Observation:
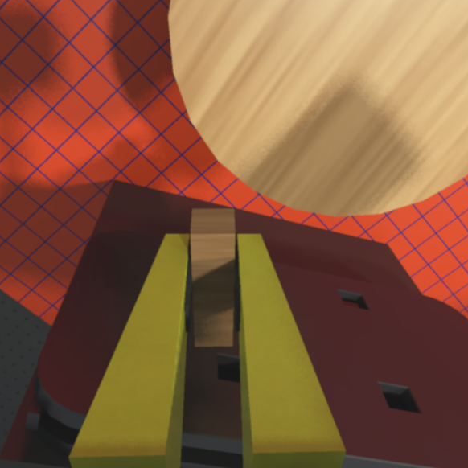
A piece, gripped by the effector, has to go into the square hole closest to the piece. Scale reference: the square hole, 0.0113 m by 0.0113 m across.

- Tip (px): (213, 332)
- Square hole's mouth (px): (235, 368)
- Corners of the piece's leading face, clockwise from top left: (196, 318), (231, 318), (232, 346), (194, 346)
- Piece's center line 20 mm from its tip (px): (213, 282)
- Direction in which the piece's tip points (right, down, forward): [-0.03, 0.81, 0.58]
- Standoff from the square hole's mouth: 12.6 mm
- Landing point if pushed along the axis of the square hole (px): (203, 363)
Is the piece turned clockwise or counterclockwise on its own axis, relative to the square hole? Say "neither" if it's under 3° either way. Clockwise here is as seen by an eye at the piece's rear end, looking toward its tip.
neither
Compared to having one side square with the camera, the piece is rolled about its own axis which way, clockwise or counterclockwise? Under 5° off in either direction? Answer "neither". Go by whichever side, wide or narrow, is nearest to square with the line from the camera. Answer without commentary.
neither
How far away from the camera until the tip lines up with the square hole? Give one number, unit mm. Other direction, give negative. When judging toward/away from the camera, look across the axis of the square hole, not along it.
3.1
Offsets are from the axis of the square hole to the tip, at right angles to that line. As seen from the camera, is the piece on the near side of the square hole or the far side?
near
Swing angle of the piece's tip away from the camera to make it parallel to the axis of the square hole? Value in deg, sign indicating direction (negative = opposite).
-14
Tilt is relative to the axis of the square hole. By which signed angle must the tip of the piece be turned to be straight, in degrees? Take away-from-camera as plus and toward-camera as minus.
-14°
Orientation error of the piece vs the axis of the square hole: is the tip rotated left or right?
Right
